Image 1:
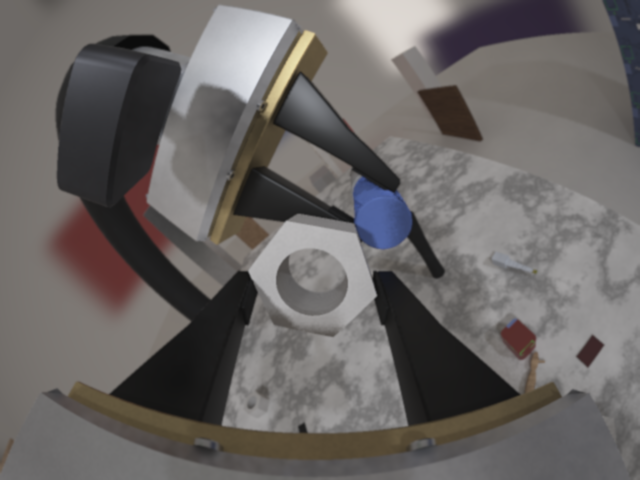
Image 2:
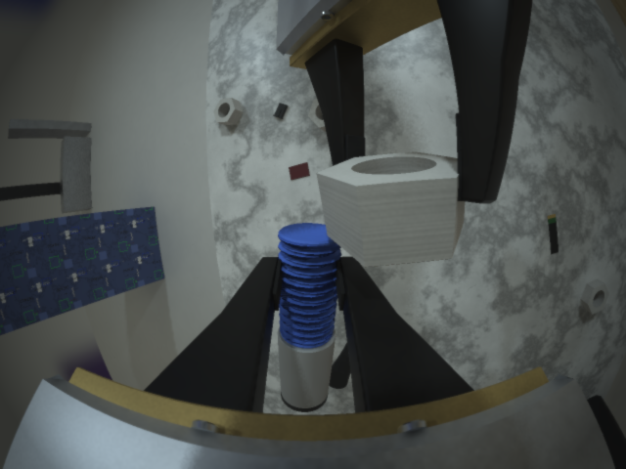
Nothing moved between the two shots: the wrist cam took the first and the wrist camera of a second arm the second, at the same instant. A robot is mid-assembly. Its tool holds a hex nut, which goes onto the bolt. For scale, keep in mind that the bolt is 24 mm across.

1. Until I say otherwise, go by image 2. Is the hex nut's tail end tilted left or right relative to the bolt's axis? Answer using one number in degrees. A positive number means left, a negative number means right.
11
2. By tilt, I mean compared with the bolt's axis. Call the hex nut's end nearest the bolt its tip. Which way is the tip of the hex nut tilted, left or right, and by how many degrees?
Right, 11 degrees
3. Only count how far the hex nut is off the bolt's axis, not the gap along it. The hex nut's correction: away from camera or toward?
Away from the camera.
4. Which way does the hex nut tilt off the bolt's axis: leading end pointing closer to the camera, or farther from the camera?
farther
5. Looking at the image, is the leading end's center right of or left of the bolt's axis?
right
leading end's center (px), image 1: (318, 264)
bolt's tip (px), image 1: (384, 224)
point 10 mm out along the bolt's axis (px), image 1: (387, 235)
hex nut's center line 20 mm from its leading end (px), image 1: (311, 283)
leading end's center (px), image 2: (397, 229)
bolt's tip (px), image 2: (310, 231)
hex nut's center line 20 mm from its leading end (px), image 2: (393, 165)
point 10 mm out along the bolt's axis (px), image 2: (311, 203)
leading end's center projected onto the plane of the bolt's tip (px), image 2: (395, 248)
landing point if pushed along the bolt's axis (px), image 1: (319, 257)
